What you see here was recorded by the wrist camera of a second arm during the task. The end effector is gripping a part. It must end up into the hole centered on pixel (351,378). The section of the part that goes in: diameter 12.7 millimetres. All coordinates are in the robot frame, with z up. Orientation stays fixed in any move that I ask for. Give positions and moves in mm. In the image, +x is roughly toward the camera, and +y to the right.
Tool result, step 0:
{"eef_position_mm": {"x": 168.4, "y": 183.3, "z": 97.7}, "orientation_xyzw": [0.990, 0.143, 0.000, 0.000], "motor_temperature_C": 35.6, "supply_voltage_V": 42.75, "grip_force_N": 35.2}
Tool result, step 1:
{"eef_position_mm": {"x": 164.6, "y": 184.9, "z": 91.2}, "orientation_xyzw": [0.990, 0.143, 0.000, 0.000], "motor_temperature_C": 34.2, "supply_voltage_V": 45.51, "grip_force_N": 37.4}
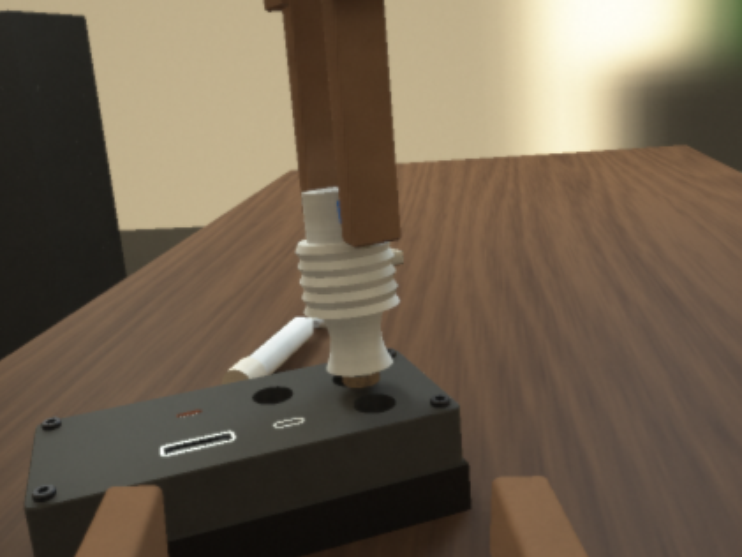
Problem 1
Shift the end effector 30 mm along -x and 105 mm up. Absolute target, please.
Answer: {"x": 134.6, "y": 184.9, "z": 196.2}
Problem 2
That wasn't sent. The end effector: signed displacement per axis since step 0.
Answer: {"x": -3.8, "y": 1.6, "z": -6.5}
